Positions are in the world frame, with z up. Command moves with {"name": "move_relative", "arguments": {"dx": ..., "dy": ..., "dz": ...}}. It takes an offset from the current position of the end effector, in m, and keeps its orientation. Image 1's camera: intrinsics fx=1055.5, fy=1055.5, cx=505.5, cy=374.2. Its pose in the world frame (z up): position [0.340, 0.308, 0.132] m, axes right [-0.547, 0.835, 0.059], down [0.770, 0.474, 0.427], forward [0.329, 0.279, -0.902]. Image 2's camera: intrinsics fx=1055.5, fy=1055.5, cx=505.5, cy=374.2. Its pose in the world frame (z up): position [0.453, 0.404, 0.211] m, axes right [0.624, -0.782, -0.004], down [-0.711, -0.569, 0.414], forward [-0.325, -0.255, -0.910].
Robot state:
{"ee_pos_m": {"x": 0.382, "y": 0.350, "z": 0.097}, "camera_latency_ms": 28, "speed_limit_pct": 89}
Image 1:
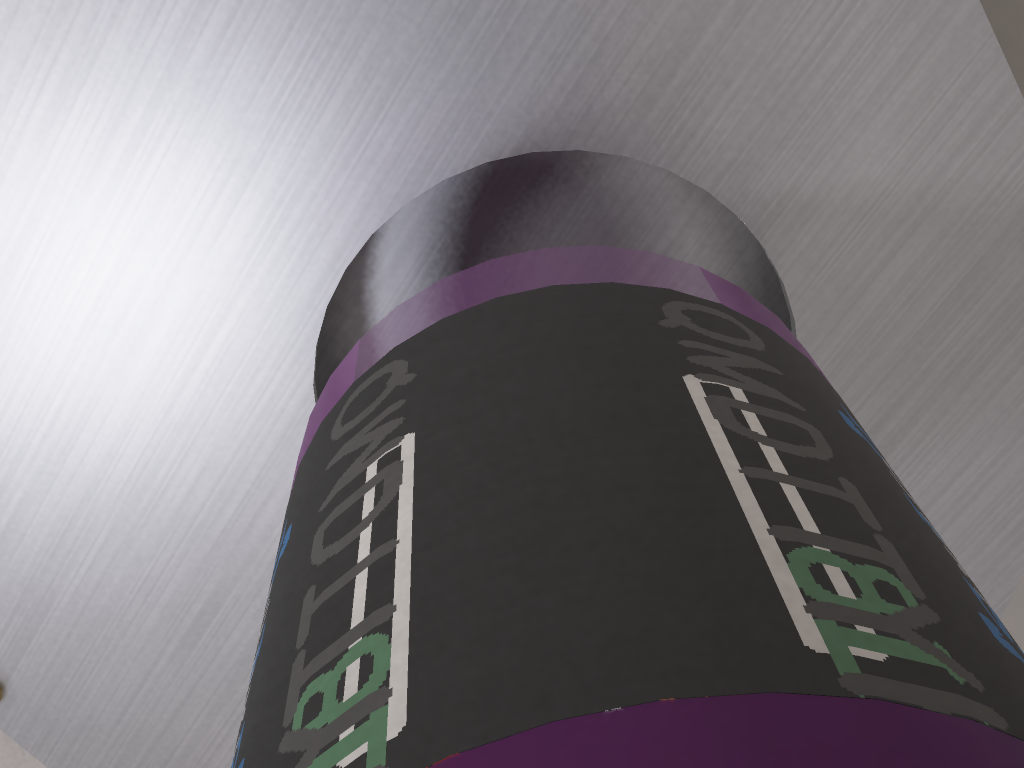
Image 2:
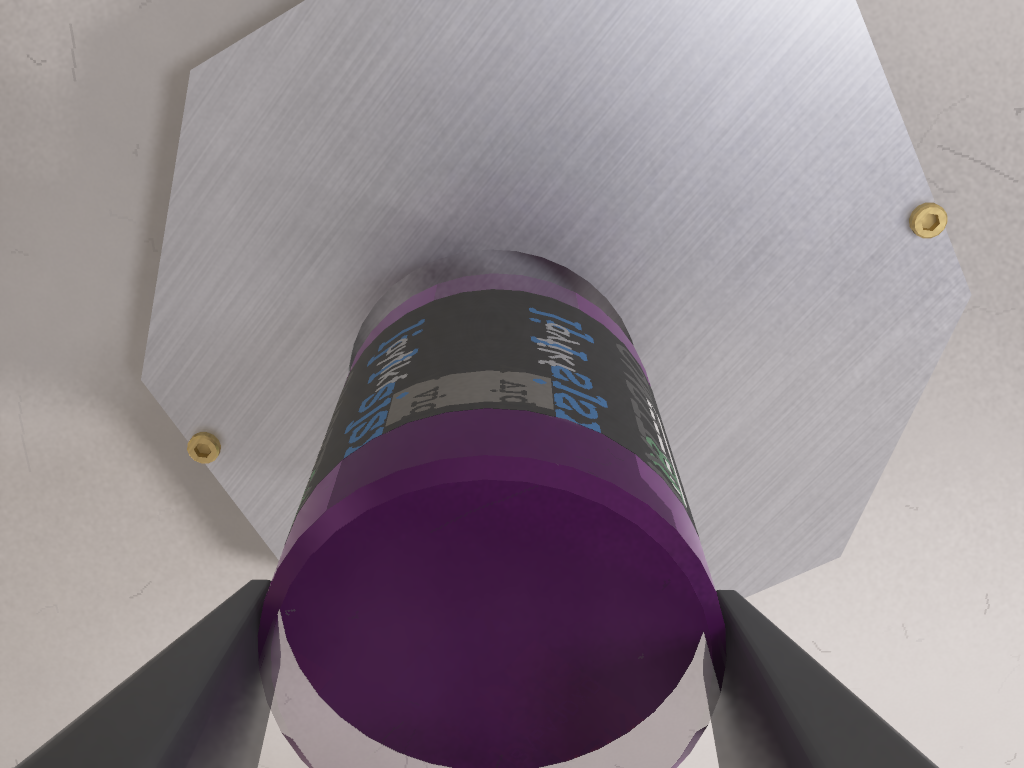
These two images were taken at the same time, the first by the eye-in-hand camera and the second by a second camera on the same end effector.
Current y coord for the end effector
0.350 m

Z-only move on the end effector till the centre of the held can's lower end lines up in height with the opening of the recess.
{"name": "move_relative", "arguments": {"dx": 0.000, "dy": 0.000, "dz": -0.018}}
